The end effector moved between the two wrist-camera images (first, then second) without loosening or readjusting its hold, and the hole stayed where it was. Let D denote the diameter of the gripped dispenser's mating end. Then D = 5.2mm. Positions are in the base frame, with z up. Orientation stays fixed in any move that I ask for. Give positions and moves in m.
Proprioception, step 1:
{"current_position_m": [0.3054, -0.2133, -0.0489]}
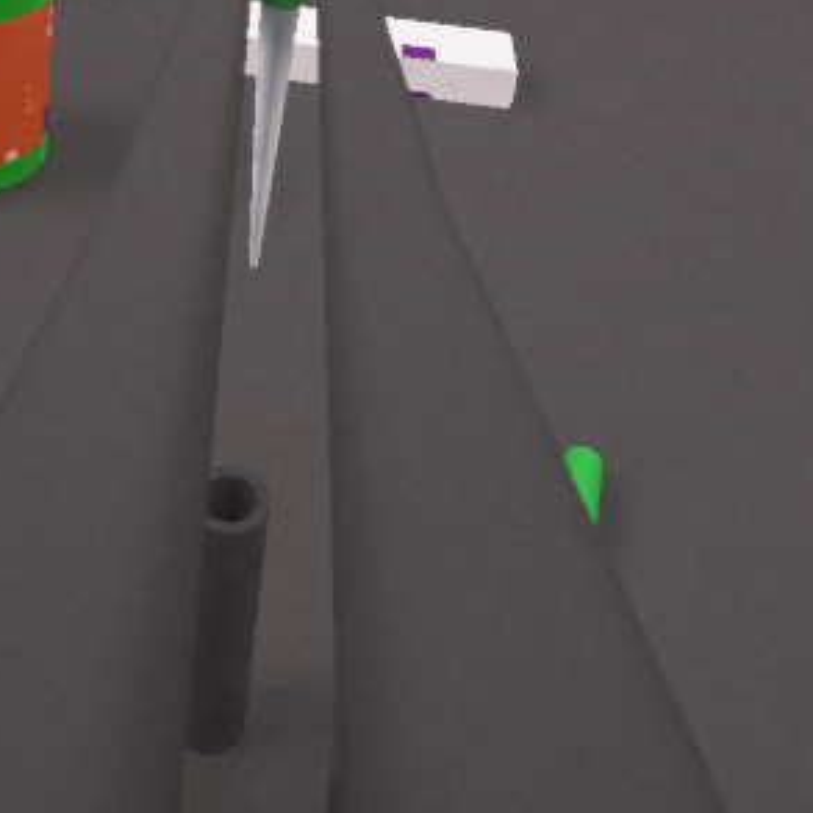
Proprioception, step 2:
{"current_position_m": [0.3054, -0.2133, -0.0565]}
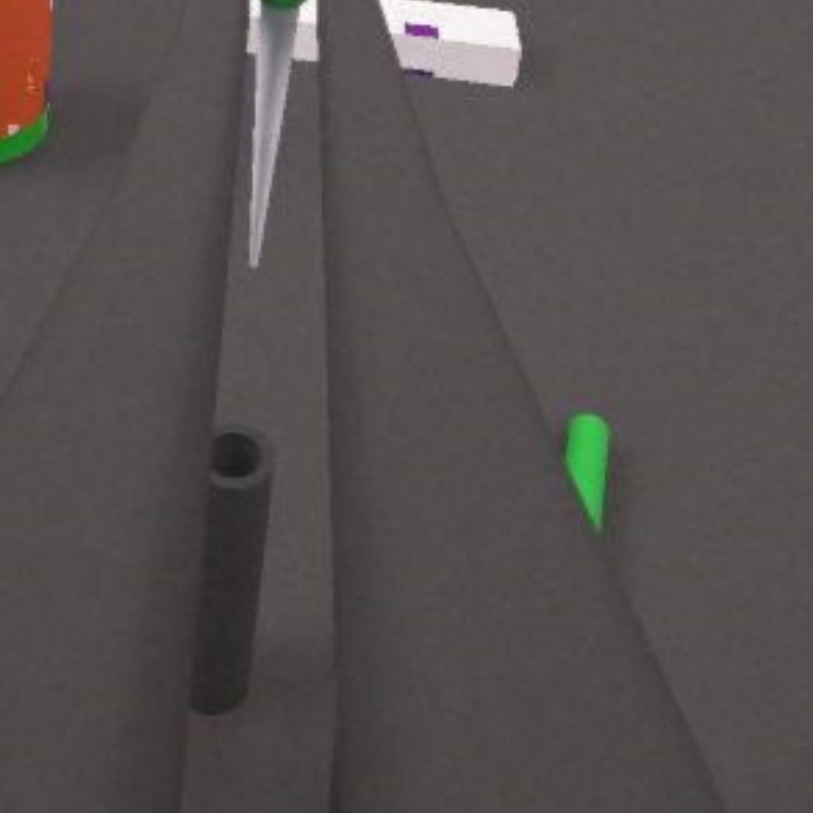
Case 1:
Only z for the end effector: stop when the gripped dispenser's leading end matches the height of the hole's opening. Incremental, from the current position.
[0.0000, 0.0000, -0.0304]

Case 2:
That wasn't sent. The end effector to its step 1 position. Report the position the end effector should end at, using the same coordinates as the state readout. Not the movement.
[0.3054, -0.2133, -0.0489]
